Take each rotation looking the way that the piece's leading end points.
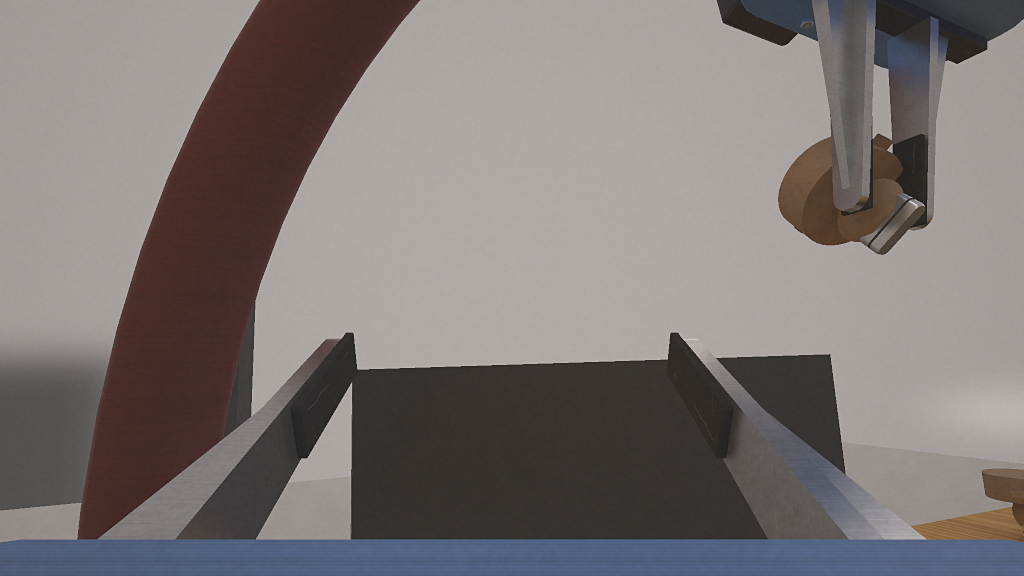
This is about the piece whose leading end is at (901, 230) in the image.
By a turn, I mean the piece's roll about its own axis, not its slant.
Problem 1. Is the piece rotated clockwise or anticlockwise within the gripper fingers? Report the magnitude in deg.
7 deg anticlockwise

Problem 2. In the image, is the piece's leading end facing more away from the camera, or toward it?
Toward
